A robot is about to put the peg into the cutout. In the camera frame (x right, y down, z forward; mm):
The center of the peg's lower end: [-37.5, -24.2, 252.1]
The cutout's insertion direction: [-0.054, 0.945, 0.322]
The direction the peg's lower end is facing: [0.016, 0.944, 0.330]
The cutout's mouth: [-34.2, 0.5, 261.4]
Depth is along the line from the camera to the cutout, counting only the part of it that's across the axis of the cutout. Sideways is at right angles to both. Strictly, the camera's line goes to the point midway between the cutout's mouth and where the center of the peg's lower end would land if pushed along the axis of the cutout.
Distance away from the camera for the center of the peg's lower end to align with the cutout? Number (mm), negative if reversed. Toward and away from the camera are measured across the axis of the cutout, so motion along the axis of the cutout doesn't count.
0.2
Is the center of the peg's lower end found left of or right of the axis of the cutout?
Left
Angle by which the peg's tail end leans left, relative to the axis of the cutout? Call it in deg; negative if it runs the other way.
4
